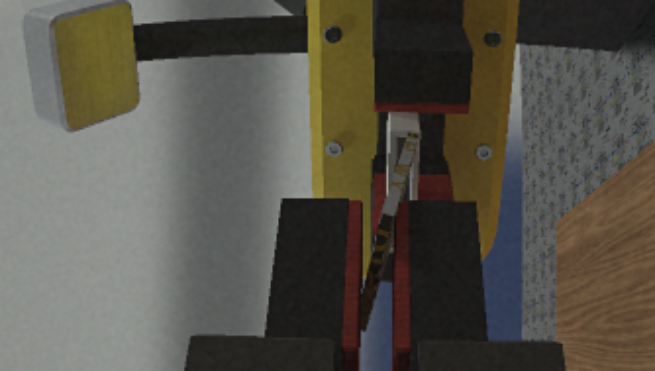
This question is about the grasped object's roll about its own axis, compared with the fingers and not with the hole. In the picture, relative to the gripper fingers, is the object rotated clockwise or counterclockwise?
It's rotated clockwise.
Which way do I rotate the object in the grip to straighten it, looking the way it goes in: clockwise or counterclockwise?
counterclockwise
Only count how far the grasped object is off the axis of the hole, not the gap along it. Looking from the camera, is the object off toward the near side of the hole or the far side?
Near side
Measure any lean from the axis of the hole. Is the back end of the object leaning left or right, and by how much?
Left, 9°
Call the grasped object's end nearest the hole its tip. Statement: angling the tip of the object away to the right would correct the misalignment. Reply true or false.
false
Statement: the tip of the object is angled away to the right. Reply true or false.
true
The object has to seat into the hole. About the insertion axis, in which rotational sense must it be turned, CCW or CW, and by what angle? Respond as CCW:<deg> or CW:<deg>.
CCW:11
